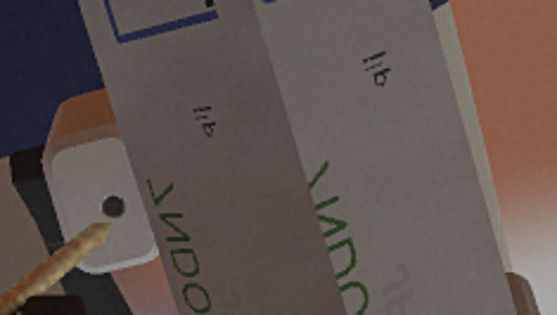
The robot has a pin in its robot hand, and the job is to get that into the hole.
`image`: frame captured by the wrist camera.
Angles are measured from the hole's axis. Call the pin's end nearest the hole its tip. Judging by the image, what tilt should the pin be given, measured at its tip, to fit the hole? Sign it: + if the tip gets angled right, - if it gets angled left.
-19°

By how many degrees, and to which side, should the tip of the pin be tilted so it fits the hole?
19° to the left

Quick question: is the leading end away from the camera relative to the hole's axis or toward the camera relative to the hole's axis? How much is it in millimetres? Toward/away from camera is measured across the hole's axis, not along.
toward, 1.2 mm

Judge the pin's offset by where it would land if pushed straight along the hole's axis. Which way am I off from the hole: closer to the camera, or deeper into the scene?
Closer to the camera.

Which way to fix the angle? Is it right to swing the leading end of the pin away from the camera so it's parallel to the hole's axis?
yes

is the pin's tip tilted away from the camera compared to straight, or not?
no
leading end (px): [109, 223]
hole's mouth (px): [113, 207]
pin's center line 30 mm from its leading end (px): [29, 288]
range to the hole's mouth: 22.8 cm
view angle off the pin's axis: 28 degrees
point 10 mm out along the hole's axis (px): [110, 227]
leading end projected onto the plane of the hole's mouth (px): [112, 199]
